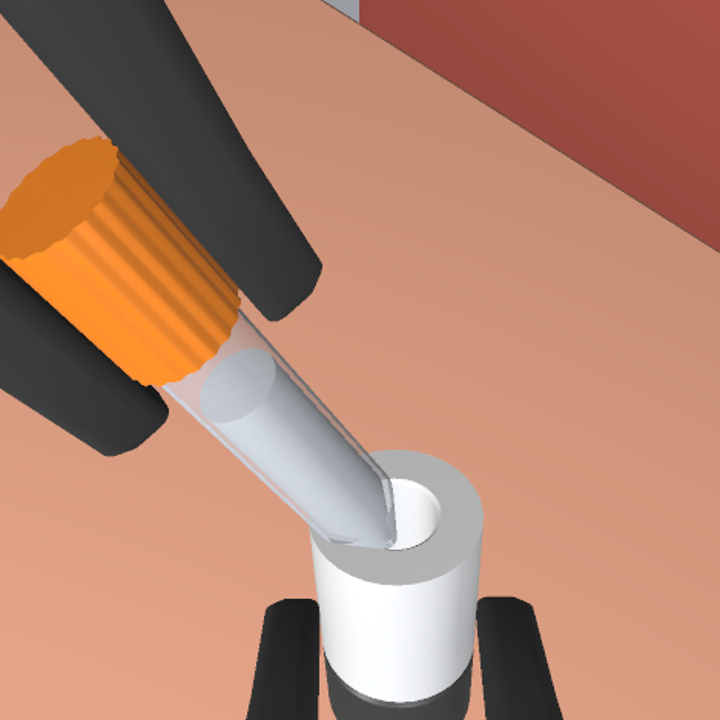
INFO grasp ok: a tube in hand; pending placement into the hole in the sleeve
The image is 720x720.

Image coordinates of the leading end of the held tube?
[387, 539]
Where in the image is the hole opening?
[394, 513]
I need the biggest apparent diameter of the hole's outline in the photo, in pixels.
85
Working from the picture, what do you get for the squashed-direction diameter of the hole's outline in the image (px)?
65
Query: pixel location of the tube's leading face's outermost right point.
[397, 537]
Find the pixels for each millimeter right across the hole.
9.4
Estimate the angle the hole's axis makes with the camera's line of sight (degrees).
39.2
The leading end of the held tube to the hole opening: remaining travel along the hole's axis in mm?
4.4 mm
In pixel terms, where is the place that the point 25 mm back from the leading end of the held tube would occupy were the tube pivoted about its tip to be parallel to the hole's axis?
[381, 350]
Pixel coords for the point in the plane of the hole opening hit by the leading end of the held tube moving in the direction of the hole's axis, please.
[388, 565]
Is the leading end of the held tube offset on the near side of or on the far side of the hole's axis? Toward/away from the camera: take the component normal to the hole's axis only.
near side
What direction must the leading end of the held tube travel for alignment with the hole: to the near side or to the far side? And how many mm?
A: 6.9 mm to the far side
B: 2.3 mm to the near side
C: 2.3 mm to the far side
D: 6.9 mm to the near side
A
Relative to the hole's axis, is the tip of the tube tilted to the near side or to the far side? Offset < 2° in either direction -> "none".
far side
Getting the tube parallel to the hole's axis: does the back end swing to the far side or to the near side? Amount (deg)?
8.5° to the far side
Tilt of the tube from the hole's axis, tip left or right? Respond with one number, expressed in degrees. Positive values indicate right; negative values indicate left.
24.6
